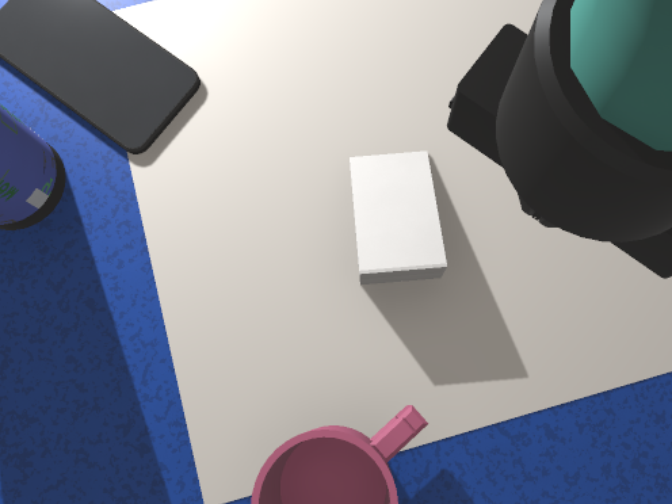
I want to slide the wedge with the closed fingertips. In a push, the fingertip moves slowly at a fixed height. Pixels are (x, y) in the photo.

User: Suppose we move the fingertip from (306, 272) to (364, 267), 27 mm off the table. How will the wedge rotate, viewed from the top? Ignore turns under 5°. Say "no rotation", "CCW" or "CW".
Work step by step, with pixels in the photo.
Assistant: In the photo, it goes mostly right.
The center of mass is at (396, 230). Projected to the push's height, it's at (397, 224).
The push's line passes below the center of mass.
Pushing right, below the center of mass, turns it counterclockwise.
Answer: CCW
